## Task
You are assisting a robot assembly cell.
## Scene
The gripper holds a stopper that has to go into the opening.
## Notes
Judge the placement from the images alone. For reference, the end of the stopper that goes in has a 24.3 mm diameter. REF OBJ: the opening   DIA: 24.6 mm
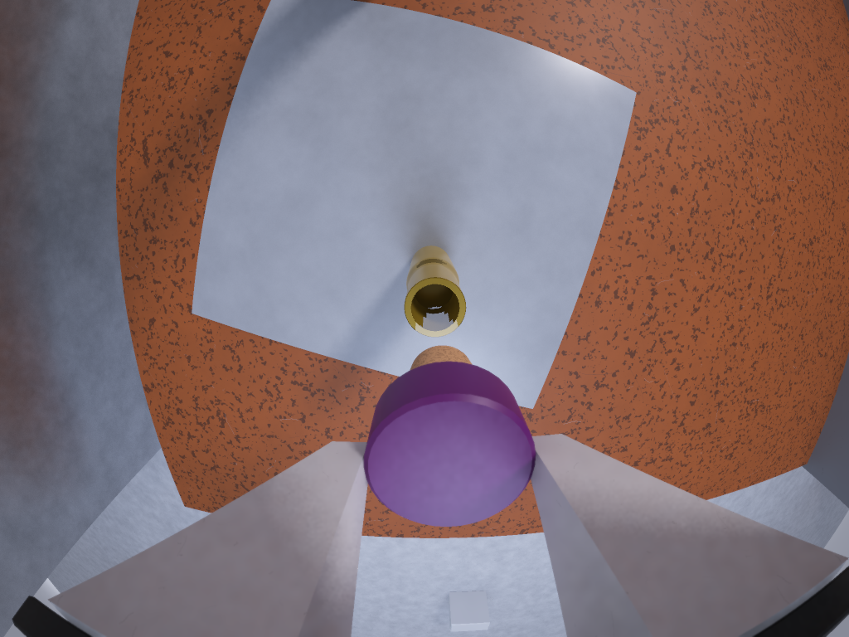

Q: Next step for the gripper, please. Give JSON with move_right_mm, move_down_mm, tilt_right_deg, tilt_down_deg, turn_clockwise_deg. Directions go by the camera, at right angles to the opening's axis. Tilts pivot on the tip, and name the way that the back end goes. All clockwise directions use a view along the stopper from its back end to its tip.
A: {"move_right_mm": 0.0, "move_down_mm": 0.1, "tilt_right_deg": 0, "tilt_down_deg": 0, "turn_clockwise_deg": 0}

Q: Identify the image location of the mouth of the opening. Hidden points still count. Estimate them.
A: [435, 308]

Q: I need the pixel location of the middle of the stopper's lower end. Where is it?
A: [441, 374]

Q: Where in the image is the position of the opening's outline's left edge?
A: [410, 308]

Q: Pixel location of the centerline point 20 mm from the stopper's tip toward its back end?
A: [444, 407]

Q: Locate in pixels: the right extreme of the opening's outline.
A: [459, 307]

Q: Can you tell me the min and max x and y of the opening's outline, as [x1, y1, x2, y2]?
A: [410, 284, 459, 331]

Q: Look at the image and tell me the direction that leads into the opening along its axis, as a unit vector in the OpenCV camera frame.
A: [-0.01, -0.27, 0.96]

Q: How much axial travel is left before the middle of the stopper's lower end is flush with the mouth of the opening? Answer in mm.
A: Unclear from nearly end-on: about 67 to 87 mm. A side view would settle it.

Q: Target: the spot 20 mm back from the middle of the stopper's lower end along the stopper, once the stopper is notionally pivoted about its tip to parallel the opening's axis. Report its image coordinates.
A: [444, 407]

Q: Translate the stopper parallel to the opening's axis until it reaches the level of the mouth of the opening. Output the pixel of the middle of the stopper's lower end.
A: [435, 307]
